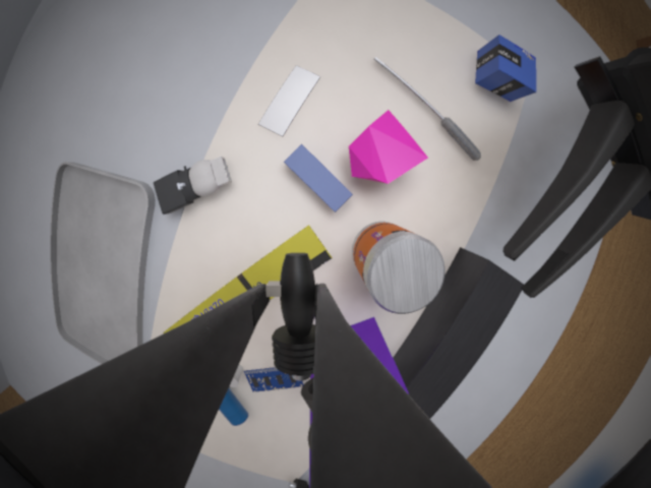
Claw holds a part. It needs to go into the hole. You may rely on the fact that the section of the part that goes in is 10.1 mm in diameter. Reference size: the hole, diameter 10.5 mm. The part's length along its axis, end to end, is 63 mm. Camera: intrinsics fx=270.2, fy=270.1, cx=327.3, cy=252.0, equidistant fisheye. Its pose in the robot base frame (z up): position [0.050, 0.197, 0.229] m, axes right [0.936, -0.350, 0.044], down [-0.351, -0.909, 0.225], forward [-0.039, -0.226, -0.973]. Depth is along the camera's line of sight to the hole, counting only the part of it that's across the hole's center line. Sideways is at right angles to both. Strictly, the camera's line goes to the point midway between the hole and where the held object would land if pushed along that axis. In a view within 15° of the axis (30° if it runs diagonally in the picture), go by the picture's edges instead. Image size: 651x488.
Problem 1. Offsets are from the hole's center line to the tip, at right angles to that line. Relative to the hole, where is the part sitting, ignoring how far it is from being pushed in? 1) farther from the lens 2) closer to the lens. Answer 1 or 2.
1

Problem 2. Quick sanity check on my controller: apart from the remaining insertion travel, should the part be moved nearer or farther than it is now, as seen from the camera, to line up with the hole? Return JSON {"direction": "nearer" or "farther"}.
{"direction": "nearer"}

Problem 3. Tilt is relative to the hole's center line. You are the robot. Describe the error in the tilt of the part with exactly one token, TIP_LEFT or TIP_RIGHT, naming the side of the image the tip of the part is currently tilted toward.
TIP_LEFT

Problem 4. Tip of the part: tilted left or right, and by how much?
Left by 21°

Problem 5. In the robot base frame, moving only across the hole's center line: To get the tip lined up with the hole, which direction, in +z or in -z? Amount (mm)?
+z, 6.7 mm

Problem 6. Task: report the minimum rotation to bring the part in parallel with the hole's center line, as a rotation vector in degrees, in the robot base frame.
[5, 0, 20]

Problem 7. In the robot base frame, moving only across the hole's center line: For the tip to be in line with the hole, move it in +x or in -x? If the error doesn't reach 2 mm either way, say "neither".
+x

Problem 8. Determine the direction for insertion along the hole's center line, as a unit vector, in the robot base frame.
[0.00, -1.00, 0.00]

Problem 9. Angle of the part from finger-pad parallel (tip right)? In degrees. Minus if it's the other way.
0

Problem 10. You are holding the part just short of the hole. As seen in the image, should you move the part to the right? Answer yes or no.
Yes

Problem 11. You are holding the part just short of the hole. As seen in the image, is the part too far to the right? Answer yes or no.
No
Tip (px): (301, 375)
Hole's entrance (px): (317, 387)
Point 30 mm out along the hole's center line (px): (293, 341)
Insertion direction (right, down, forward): [0.35, 0.91, 0.23]
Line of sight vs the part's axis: 56 degrees
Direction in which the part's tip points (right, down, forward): [0.01, 0.99, 0.14]
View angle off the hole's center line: 52 degrees
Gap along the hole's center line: 5.0 mm
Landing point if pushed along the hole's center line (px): (305, 382)
